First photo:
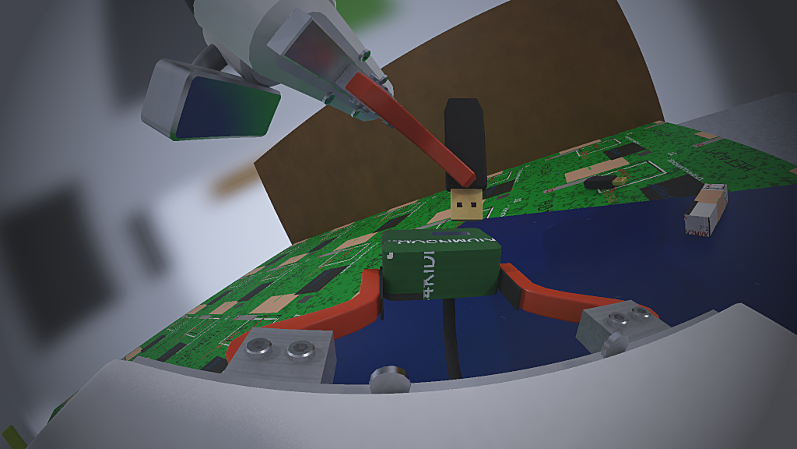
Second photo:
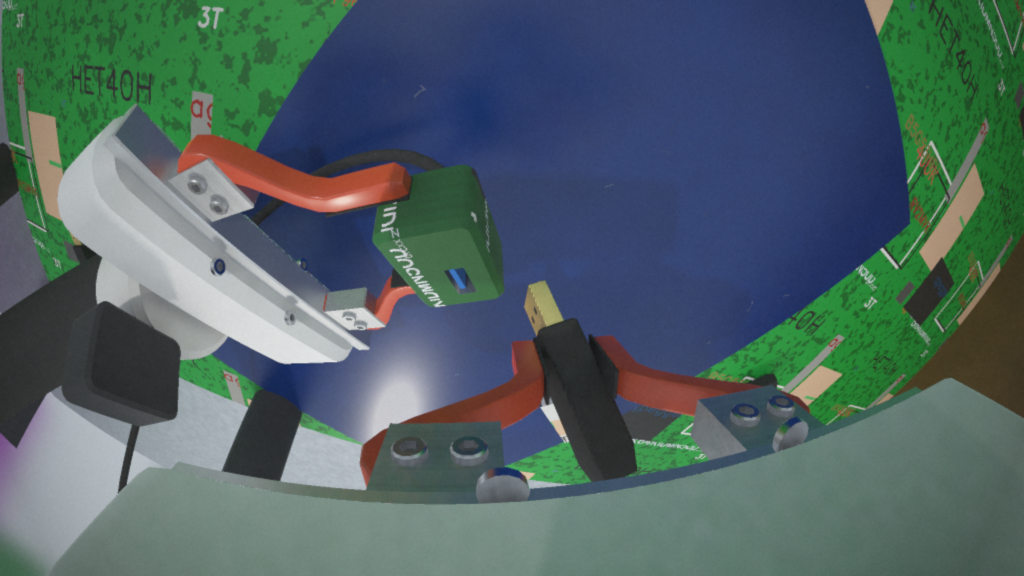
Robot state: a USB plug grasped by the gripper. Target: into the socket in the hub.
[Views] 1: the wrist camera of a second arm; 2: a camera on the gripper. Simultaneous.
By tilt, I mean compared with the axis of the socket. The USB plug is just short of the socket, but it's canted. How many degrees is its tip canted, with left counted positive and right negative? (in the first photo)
-2°
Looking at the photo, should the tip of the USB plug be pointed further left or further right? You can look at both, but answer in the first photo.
It should be pointed further left.
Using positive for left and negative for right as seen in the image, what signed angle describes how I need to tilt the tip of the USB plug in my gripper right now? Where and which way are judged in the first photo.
2°
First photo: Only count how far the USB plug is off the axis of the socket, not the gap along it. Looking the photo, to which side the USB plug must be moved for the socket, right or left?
Left
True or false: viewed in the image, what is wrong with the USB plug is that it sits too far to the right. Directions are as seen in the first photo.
True
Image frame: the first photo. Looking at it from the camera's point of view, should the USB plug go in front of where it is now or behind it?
front
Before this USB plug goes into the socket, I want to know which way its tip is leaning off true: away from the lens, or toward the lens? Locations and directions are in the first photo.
Toward the lens
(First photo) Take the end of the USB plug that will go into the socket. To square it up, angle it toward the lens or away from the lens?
Away from the lens
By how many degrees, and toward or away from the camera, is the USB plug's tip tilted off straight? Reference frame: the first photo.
17 degrees, toward the camera.
